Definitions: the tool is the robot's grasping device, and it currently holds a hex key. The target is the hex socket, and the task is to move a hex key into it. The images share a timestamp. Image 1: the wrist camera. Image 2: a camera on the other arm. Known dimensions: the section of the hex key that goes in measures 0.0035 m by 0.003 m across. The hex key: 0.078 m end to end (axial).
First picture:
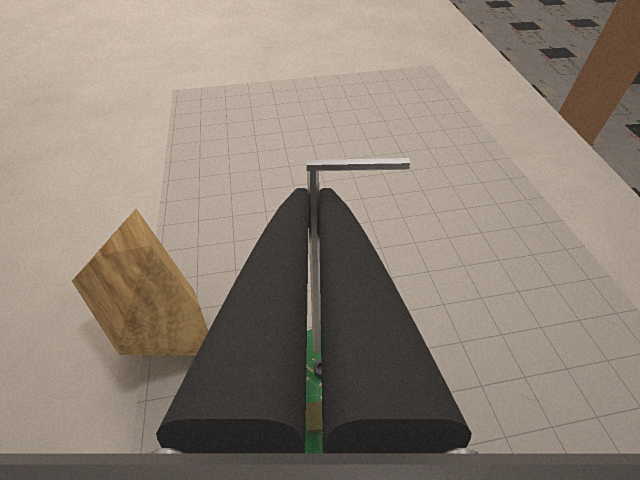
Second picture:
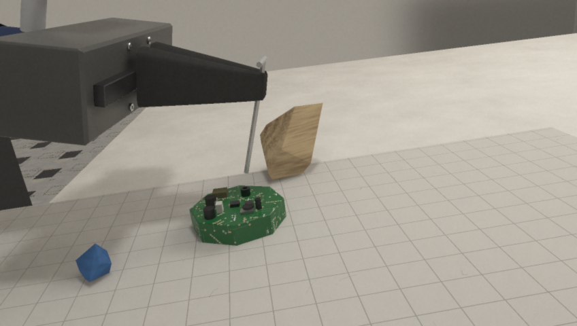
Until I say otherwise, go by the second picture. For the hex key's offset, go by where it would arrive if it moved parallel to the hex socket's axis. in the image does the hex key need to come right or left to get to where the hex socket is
left
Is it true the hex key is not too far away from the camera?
No
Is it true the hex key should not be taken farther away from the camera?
Yes
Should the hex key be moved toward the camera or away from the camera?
toward the camera
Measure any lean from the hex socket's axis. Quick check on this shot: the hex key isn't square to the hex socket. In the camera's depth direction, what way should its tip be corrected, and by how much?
Toward the camera, 2°
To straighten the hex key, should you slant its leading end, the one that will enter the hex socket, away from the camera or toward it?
toward
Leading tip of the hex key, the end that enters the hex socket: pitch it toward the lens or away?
Toward the lens
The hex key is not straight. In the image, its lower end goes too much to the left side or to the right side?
left
